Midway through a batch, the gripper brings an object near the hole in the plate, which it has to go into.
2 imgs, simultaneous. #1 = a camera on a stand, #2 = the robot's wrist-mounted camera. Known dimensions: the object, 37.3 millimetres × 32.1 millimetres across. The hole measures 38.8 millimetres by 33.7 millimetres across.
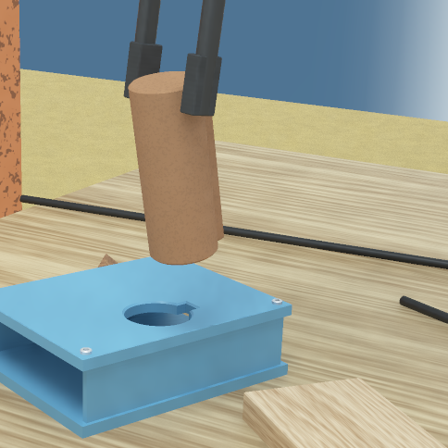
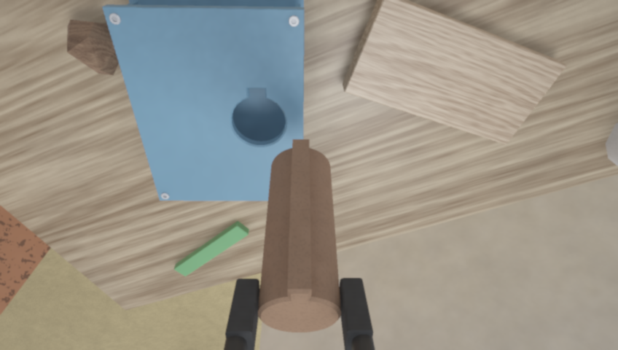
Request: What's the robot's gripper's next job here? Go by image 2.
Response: Swing the object's rear end 10 deg towards the camera, pivoting on its leading end. Shift the object 26.9 mm left and 2.8 mm towards the camera. Then guide it straight in.
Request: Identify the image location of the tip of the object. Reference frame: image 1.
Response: [184, 251]
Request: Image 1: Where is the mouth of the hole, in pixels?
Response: [157, 313]
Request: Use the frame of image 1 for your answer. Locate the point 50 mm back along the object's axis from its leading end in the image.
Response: [172, 149]
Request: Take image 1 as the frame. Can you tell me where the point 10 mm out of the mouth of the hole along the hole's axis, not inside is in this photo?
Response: [158, 294]
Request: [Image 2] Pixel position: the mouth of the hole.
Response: [258, 122]
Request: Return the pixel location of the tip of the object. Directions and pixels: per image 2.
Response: [300, 167]
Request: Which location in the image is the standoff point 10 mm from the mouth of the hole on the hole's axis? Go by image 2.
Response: [257, 130]
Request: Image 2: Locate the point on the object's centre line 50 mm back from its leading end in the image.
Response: [300, 246]
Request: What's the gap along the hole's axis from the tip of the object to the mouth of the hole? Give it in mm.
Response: 40.1 mm
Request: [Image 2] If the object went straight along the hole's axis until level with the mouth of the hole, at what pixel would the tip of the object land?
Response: [300, 131]
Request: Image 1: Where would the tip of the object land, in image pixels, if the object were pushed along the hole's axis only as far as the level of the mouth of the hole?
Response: [181, 331]
